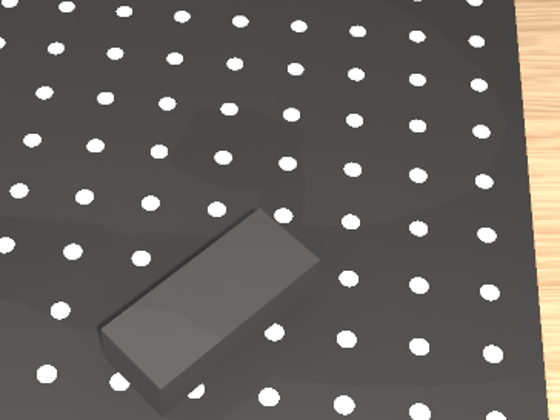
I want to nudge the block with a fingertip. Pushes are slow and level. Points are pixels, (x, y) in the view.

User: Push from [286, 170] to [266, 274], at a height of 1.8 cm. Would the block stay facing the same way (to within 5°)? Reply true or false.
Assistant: false

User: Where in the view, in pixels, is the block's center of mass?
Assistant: [212, 308]
